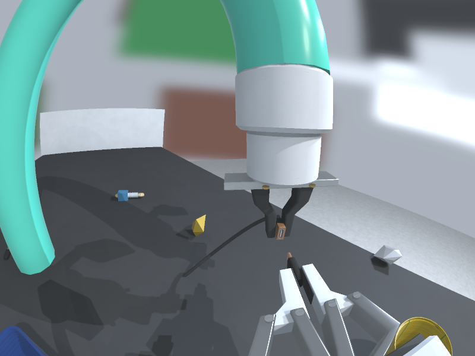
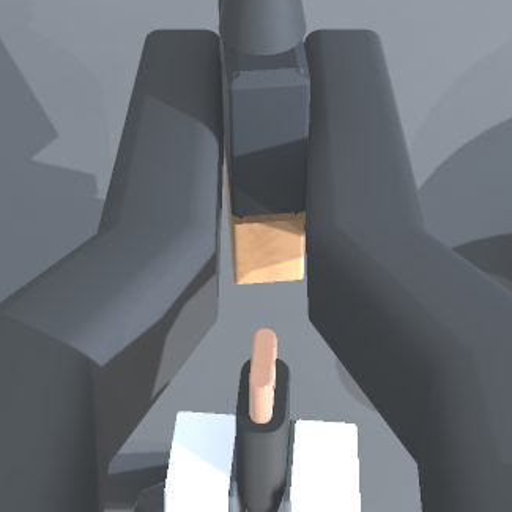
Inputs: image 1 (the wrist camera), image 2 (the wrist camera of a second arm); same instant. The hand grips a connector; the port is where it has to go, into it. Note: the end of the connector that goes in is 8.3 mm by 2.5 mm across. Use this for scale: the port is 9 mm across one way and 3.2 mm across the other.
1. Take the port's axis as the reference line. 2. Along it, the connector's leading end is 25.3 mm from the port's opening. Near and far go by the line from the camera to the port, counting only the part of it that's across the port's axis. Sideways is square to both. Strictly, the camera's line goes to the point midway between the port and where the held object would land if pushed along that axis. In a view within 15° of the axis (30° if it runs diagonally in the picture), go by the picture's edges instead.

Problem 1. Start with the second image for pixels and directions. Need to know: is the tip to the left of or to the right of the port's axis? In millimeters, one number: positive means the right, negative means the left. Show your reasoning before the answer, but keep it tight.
Tip at (262, 357), port at (262, 230)
Gap along the axis ≈ 25.3 mm
Pushed straight in, it lands at (262, 202)
Its miss has a component of 0.5 px to the left
Scale that way ≈ 10.65 px/mm
Offset = 0.5 / 10.65 = 0.0 mm
Answer: 0.0
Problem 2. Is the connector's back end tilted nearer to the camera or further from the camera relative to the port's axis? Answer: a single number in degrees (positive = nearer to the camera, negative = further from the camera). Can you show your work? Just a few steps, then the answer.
Tip at (262, 357)
20 mm back along its center line: (263, 454)
If it were straight, that would be at (263, 451)
The difference has a component of 2.4 px nearer to the camera
At about 7.33 px/mm, that's 2.4 / 7.33 = 0.3 mm
Its back end leans asin(0.3 / 20) = 1° that way, so its tip points further from the camera
Answer: 1
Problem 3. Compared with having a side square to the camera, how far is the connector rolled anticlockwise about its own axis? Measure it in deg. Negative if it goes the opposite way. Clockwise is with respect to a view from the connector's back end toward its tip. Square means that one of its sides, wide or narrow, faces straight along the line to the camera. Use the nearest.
5
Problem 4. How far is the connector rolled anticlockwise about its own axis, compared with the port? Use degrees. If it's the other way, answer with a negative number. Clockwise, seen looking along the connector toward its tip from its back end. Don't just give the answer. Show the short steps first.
Across its tip, its midline runs from (251, 356) to (274, 358)
Matched to the port, that would run from (251, 358) to (274, 356)
So it's rolled about 10° anticlockwise
Answer: 10
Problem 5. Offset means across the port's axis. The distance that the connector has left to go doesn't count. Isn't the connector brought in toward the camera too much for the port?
No
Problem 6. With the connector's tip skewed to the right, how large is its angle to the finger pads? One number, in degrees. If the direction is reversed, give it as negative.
0
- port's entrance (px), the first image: (281, 233)
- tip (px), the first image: (288, 256)
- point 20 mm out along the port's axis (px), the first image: (287, 248)
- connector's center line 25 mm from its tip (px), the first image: (298, 280)
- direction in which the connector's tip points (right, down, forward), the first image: [-0.04, -0.28, 0.96]
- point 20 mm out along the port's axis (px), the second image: (263, 356)
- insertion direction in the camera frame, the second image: [0.00, -0.72, -0.69]
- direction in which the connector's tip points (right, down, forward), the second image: [0.00, -0.73, -0.68]
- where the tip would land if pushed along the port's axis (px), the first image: (280, 237)
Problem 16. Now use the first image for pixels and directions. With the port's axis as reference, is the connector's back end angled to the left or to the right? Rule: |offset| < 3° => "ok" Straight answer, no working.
ok
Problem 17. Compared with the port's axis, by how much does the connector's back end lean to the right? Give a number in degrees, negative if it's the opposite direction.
0
